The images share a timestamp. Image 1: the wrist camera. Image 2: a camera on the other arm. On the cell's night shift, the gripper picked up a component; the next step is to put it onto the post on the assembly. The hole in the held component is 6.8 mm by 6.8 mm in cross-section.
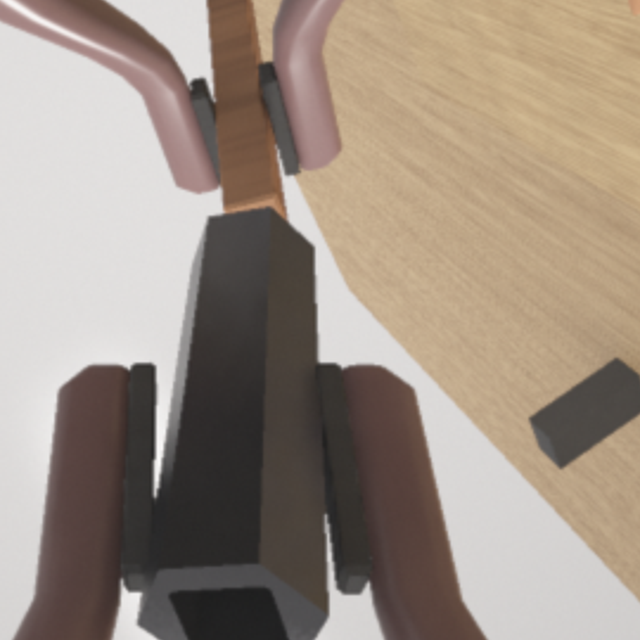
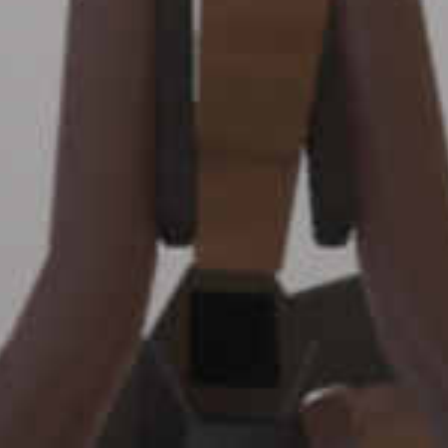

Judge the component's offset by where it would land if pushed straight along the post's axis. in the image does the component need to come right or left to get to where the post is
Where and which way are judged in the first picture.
right
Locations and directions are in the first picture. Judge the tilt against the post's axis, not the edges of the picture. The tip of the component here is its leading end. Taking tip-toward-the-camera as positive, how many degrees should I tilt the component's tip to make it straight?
10 degrees
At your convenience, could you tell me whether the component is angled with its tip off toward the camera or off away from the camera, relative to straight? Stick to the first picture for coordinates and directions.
Away
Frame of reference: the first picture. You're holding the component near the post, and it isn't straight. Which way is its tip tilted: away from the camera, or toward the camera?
away
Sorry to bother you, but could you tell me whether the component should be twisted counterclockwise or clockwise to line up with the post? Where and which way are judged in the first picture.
Counterclockwise
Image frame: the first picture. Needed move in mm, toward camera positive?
-4.5 mm
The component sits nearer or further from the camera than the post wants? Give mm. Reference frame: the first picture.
Nearer, 4.5 mm.
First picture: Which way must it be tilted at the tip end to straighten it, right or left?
left
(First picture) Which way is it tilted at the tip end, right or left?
right
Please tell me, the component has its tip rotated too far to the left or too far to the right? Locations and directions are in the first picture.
Too far to the right.
